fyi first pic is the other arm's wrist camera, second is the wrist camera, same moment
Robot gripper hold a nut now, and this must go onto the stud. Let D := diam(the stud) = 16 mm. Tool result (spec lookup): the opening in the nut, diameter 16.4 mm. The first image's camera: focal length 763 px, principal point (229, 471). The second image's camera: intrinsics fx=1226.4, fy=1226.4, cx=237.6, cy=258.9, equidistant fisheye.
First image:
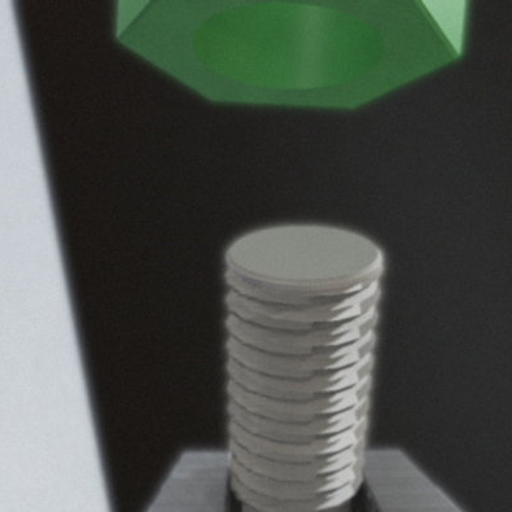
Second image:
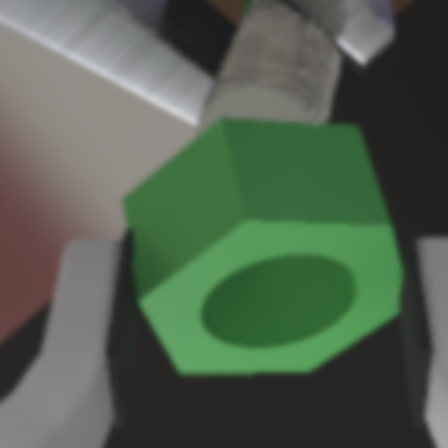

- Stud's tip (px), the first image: (303, 250)
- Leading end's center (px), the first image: (286, 51)
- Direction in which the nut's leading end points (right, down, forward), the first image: [-0.07, 0.99, 0.11]
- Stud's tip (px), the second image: (256, 142)
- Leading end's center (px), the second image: (254, 201)
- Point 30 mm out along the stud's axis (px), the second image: (215, 263)
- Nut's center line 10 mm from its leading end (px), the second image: (273, 275)
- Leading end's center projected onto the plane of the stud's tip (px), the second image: (274, 138)
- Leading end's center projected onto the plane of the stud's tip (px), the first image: (282, 246)

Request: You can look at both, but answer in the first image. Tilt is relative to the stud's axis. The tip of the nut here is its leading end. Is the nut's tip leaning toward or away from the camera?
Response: It's leaning toward the camera.

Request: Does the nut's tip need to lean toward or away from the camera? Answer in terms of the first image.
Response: It needs to lean away from the camera.

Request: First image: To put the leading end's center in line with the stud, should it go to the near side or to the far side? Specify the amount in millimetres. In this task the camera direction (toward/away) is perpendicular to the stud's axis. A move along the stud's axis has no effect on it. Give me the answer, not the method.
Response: Near side, 1.0 mm

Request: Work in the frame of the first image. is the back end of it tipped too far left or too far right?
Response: right

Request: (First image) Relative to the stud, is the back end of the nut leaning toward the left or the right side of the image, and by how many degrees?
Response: Toward the right side, 3 degrees
